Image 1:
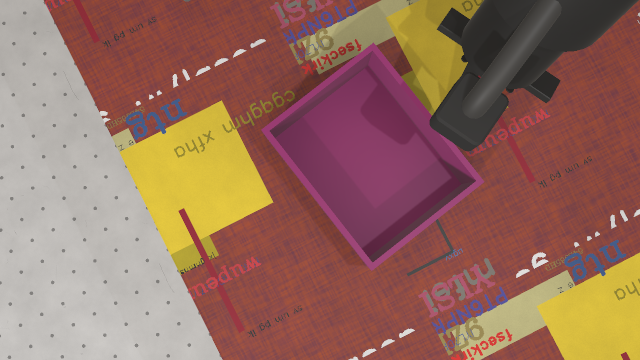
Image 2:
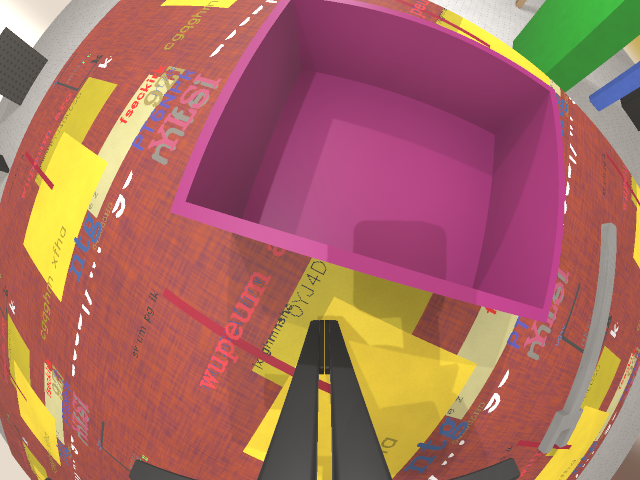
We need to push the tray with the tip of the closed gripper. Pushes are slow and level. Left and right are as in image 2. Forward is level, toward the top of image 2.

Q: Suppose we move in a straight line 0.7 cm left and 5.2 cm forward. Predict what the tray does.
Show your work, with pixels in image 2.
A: The push goes from (324, 323) to (306, 196).
In image 2, it goes mostly up.
The center of mass is at (397, 154). Projected to the push's height, it's at (391, 162).
The push's line passes left of the center of mass.
Pushing up, left of the center of mass, turns it clockwise.
Answer: It slides, and turns clockwise by about 15° (seen from above).

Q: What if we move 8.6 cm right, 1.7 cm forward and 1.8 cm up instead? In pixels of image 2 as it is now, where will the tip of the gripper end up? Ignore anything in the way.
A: (527, 276)

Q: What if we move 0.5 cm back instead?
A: (325, 335)

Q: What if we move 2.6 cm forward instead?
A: (324, 259)

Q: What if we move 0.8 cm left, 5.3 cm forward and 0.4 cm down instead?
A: (305, 197)
